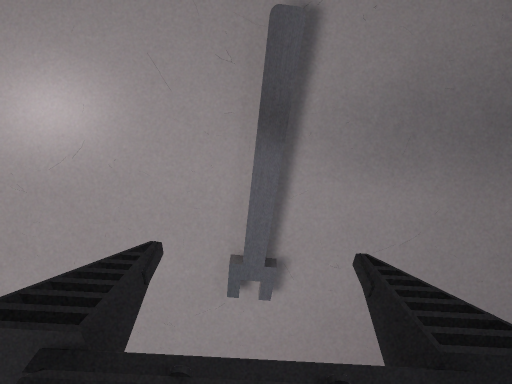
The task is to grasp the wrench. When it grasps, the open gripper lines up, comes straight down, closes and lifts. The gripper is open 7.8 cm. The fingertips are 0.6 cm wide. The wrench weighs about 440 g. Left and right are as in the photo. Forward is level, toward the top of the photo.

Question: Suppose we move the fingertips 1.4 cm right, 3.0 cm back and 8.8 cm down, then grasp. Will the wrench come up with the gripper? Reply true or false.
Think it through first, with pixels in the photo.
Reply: Open fingertips: (227, 200) and (328, 206)
Their height above the table: 0.6 cm
Way in: clear.
The fingers overlap it by 0.5 cm from their tips.
Width at the pads: 1.8 cm
Once gripped, the pads press on it head-on.
Weight: about 440 g
Center of mass: (261, 204), 0.2 cm horizontally from the middle of where it's gripped
The pads can hold that.
Answer: true
